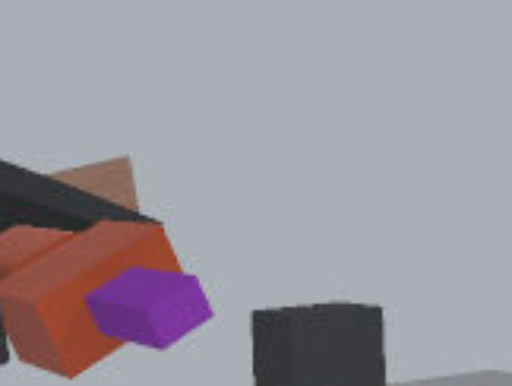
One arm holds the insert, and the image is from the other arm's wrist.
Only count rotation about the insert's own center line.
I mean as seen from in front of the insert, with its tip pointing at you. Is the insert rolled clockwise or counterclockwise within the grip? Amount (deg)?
15° counterclockwise
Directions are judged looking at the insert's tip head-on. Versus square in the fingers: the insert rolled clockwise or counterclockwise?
Counterclockwise
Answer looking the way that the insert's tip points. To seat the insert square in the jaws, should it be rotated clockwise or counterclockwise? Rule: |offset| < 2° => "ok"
Counterclockwise
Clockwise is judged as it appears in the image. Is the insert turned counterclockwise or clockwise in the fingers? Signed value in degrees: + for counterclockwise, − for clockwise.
15
